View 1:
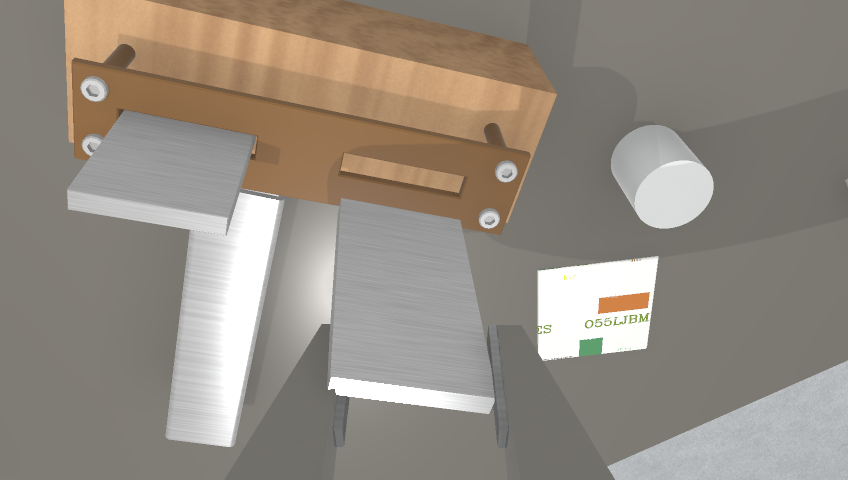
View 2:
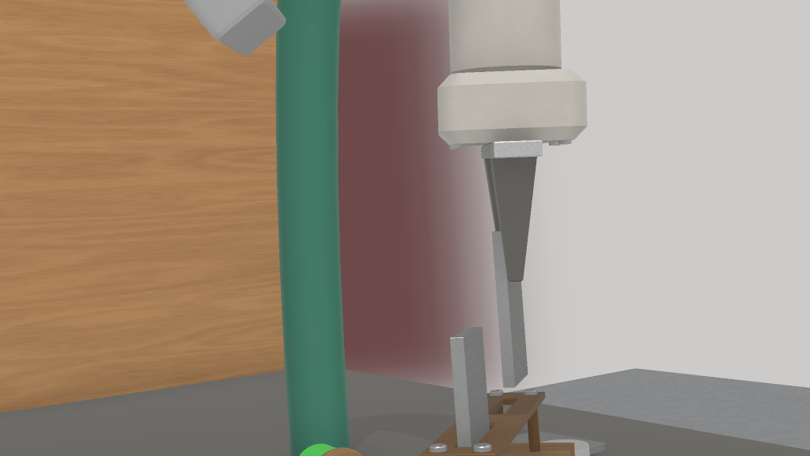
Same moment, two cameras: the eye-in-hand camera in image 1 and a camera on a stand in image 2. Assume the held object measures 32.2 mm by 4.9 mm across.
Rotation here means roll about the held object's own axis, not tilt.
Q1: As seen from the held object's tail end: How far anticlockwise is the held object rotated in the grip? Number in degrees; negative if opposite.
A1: -14
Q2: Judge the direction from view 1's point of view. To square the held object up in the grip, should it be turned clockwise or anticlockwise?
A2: Anticlockwise
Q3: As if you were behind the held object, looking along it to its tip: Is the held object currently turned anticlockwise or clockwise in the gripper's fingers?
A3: Clockwise
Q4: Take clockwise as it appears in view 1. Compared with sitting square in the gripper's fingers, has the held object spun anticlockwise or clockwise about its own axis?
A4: Clockwise
